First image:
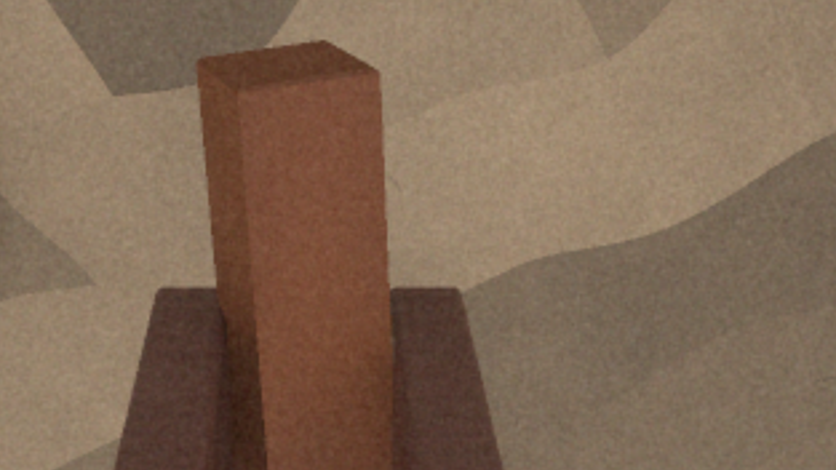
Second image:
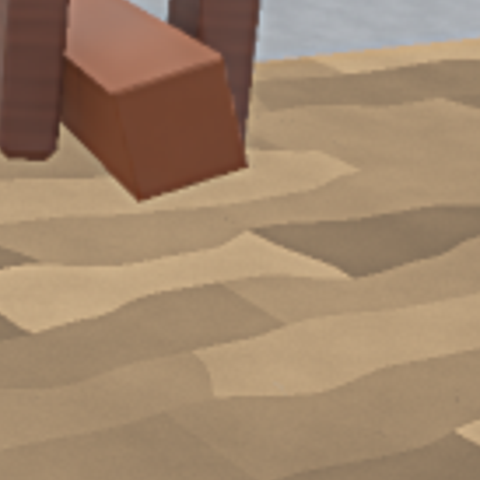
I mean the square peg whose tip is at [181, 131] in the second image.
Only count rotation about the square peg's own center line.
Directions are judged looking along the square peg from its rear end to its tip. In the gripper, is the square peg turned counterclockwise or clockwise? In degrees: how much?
19.8° clockwise
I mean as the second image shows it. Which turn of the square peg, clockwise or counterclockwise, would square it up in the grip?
Clockwise
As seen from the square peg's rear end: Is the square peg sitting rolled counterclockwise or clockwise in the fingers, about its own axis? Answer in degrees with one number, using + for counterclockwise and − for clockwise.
-19.8
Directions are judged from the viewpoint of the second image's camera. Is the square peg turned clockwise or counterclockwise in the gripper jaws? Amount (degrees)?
19.8° counterclockwise
